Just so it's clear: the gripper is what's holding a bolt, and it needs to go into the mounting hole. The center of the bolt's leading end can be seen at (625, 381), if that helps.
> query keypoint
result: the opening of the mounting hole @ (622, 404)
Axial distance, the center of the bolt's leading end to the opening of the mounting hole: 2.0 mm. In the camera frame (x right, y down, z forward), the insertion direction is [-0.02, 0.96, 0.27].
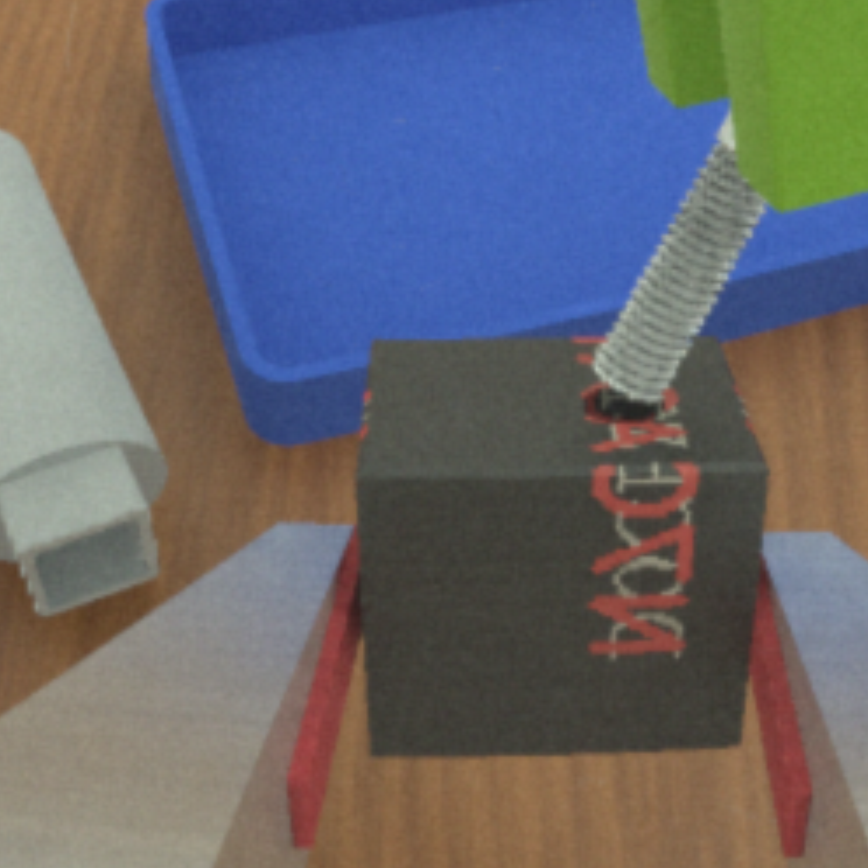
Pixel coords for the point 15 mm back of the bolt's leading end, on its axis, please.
(720, 211)

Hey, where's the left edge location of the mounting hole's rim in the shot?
(580, 402)

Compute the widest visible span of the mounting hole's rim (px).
84 px

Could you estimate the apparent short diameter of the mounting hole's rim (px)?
39 px

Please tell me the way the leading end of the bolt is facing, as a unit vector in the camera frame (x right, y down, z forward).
[-0.45, 0.88, 0.17]

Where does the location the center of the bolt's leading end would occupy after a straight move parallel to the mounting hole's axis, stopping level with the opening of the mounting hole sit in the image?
(624, 404)

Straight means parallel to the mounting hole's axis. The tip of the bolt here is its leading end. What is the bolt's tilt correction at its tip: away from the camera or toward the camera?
The tip needs 6.6° away from the camera.

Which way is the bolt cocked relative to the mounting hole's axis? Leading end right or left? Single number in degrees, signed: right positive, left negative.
-25.6

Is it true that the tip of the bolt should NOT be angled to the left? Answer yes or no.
yes
